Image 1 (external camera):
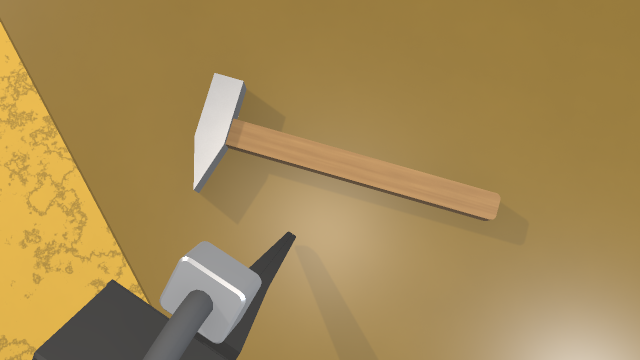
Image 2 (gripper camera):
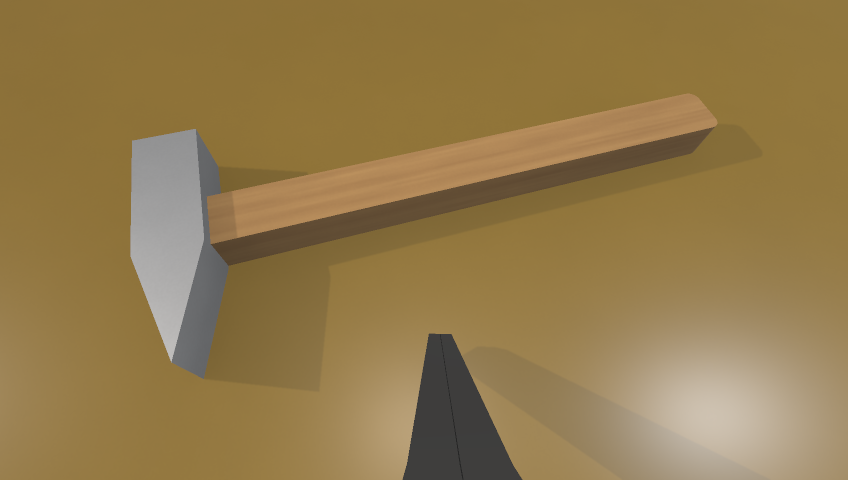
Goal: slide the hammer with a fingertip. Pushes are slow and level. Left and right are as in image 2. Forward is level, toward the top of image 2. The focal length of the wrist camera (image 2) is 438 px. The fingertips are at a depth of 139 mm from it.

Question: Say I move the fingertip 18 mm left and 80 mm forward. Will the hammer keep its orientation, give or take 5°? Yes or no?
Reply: No

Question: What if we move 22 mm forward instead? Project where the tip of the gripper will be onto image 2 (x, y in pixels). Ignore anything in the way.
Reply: (438, 280)
